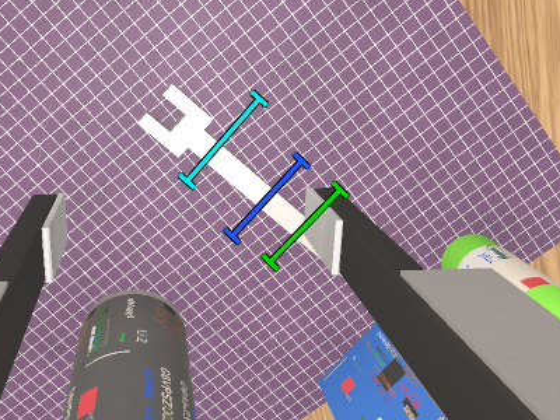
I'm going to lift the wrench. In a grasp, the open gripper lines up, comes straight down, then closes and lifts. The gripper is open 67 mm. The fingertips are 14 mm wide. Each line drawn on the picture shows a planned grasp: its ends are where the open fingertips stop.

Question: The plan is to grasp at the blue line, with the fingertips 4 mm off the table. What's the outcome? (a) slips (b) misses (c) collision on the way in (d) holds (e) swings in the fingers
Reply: d
